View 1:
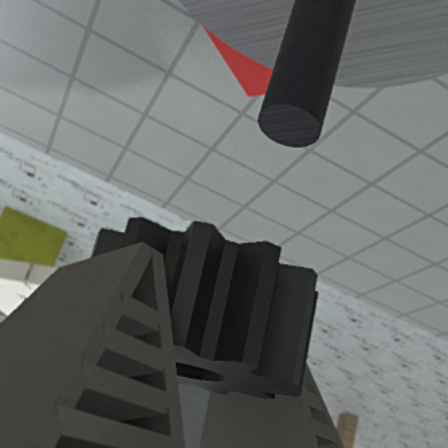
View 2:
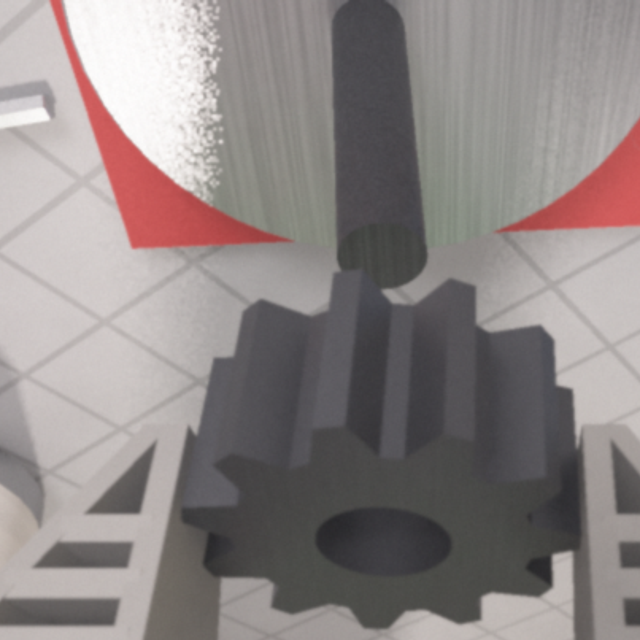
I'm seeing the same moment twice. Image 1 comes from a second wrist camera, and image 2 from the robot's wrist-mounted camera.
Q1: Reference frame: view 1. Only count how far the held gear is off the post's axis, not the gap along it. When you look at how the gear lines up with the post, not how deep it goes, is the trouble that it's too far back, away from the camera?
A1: Yes
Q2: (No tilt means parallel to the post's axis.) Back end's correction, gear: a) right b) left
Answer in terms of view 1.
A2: b
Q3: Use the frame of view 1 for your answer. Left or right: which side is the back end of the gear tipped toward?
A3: Right
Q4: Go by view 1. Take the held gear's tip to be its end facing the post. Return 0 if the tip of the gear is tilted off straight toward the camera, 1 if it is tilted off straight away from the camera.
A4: 0
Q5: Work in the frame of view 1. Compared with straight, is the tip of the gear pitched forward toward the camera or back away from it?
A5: The tip is pitched forward toward the camera.
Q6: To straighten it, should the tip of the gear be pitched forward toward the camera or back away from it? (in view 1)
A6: The tip should be pitched back away from the camera.
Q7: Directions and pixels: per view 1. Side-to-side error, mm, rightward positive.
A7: -5.5 mm
